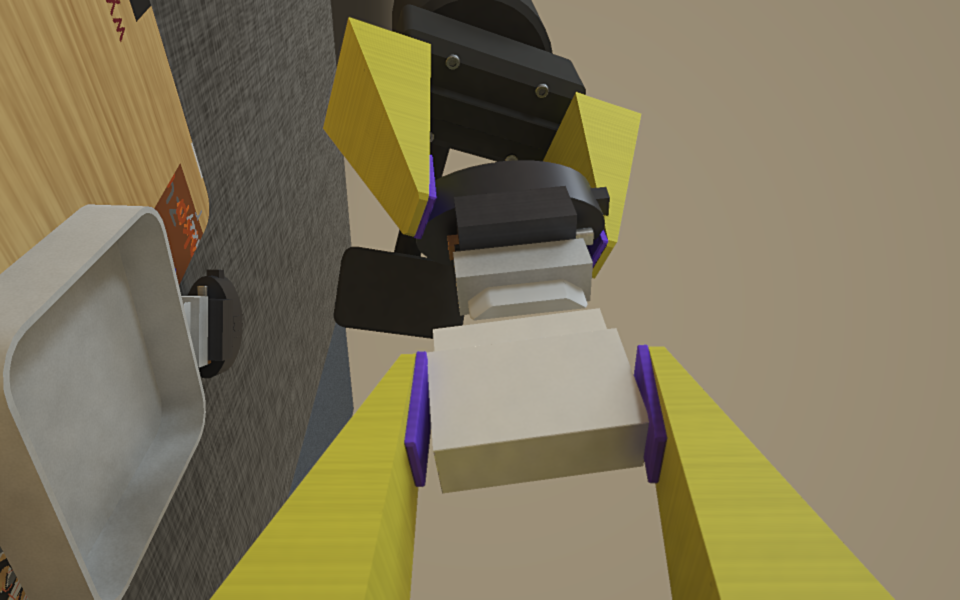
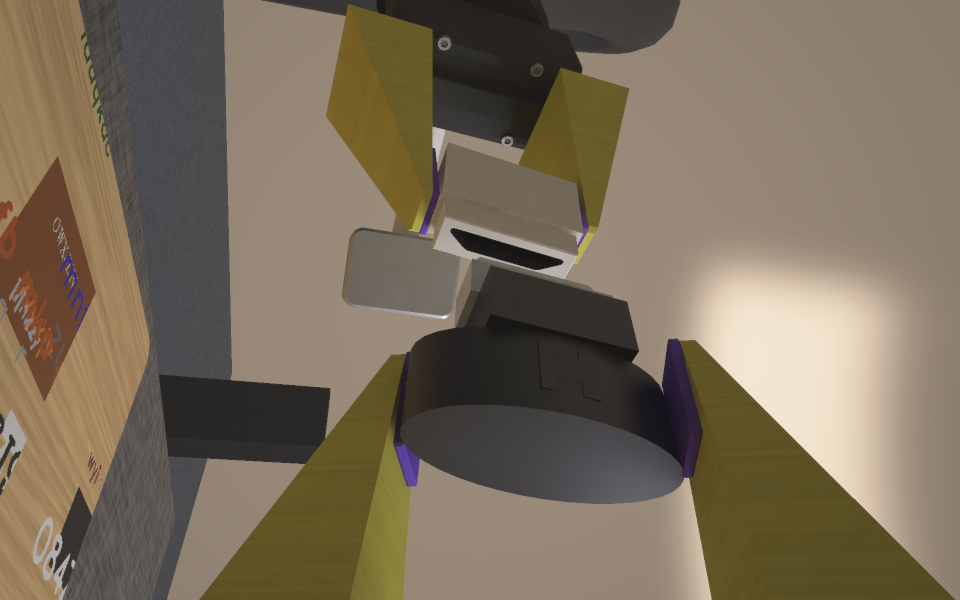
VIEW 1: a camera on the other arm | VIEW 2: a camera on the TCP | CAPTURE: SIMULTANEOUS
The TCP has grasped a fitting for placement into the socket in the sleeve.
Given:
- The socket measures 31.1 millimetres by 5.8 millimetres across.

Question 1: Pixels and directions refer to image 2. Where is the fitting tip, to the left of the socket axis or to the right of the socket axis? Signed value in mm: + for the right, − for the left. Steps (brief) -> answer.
Leading end at (532, 277), socket at (505, 252)
Gap along the axis ≈ 14.2 mm
Pushed straight in, it lands at (530, 241)
Its miss has a component of 26.0 px to the right
Scale that way ≈ 3.88 px/mm
Offset = 26.0 / 3.88 = 6.7 mm
Answer: 6.7

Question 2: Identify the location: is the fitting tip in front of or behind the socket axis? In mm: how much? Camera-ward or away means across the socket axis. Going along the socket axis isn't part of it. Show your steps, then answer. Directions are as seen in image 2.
Image 2: leading end at (532, 277), socket at (505, 252)
Image 1: leading end at (529, 308), socket at (517, 335)
Let g be the gap along the axis, d the offset away from image 2's camera, and s the offset to the right in image 2
s ≈ 6.7 mm
In image 2 it looks 6.1 mm out along the axis: 0.62 g + 0.78 d - 0.02 s = 6.1
In image 1 it looks 4.3 mm across the axis (right is positive): 0.48 d + 0.88 s = 4.3
Solving: g = 14.2 mm, d = -3.3 mm
Answer: 3.3 mm in front

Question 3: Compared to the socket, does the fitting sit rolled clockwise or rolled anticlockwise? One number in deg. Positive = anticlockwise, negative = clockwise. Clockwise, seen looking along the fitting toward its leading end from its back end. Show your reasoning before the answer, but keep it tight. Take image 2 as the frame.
Across its leading end, its midline runs from (479, 263) to (584, 291)
Matched to the socket, that would run from (479, 262) to (583, 292)
So it's rolled about 1° anticlockwise
Answer: 1

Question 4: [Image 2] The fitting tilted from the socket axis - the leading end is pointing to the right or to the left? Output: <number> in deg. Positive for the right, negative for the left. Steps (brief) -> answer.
Leading end at (532, 277)
50 mm back along its center line: (545, 446)
If it were straight, that would be at (540, 453)
The difference has a component of 4.9 px to the right
At about 5.44 px/mm, that's 4.9 / 5.44 = 0.9 mm
Its back end leans asin(0.9 / 50) = 1° that way, so its leading end points to the left
Answer: -1

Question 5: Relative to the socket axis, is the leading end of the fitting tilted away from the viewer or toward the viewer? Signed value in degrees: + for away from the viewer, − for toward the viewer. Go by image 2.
2

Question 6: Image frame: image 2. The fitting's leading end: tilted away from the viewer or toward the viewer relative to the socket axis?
Away
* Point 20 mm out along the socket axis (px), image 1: (505, 278)
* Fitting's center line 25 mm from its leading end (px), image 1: (515, 249)
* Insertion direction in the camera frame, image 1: [0.11, 0.67, -0.73]
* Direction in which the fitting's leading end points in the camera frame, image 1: [0.10, 0.64, -0.76]
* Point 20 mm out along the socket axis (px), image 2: (505, 304)
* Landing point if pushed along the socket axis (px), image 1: (539, 349)
